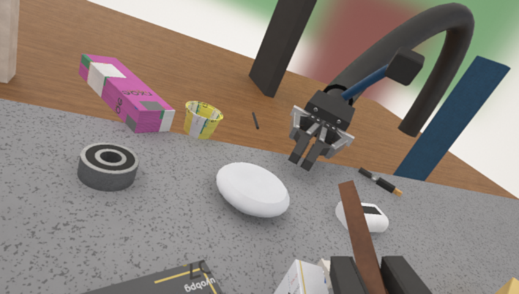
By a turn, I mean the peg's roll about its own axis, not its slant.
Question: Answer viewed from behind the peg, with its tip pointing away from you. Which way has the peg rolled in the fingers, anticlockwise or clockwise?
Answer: Anticlockwise

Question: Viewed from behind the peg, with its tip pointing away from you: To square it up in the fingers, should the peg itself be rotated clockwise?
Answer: Yes

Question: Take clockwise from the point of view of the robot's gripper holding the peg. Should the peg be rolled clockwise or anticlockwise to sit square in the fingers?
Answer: Clockwise

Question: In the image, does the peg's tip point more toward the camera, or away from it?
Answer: Away

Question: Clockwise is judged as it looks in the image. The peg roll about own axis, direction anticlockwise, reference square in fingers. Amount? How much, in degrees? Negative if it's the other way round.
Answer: 24
